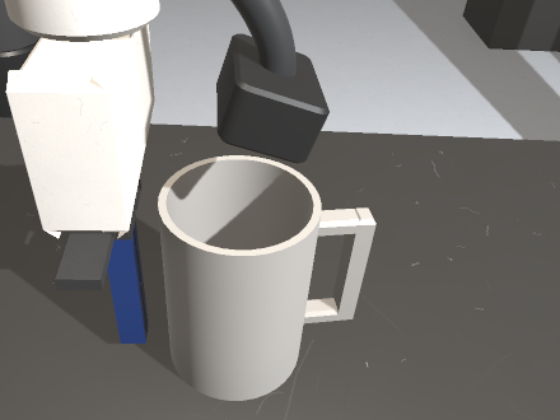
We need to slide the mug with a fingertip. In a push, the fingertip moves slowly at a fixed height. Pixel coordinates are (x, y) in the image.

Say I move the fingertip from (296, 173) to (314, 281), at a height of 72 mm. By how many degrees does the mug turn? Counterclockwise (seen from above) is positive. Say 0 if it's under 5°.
-38

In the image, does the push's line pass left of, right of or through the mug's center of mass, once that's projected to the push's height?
Right of it

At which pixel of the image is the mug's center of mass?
(249, 288)

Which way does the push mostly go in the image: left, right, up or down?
down
